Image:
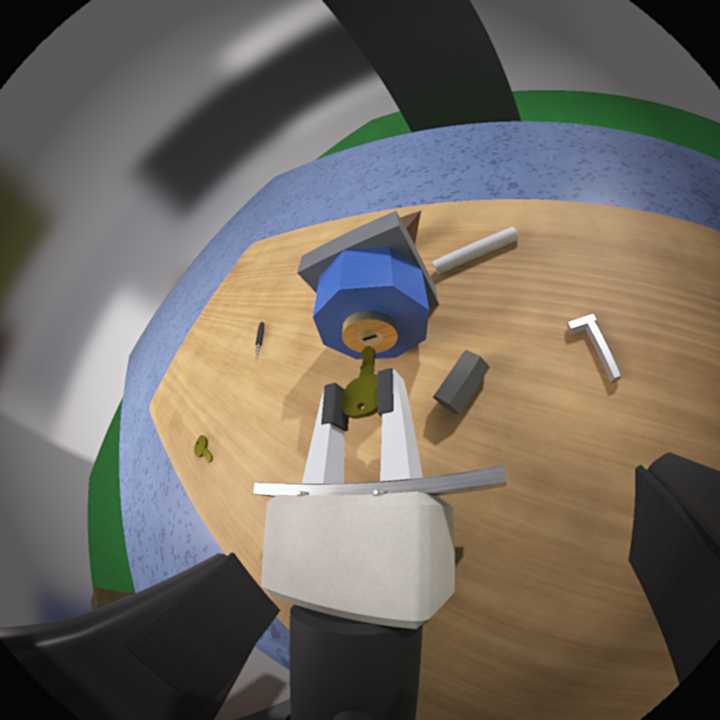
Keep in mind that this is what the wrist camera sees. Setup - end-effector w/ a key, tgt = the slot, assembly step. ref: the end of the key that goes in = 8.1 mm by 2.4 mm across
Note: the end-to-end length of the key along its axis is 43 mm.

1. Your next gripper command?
Swing the key's tail end 3.6° right and 8.0° away from the camera, pivoting on its tip. Shift the key 0.7 mm right and 4.0 mm towards the camera. Then guide it straight in.

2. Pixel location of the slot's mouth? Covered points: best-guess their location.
(369, 337)

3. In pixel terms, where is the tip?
(368, 347)

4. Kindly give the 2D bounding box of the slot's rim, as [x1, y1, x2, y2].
[361, 333, 378, 341]

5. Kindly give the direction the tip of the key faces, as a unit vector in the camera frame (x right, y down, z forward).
[0.09, -0.76, 0.64]

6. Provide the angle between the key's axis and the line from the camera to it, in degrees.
46.6°

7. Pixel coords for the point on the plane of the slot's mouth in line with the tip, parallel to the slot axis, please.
(368, 342)

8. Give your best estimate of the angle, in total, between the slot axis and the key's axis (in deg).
8.8°
